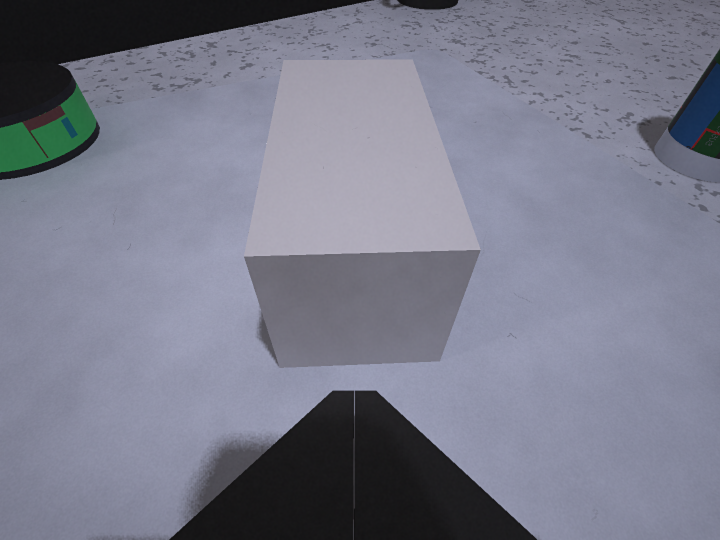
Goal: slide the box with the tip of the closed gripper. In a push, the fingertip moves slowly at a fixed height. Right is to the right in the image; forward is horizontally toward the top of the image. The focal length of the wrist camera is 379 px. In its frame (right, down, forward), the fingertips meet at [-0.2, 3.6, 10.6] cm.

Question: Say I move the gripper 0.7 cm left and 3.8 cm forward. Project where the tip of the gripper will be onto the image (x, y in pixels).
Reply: [334, 291]

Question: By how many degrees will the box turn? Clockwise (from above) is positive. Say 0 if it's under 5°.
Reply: 0
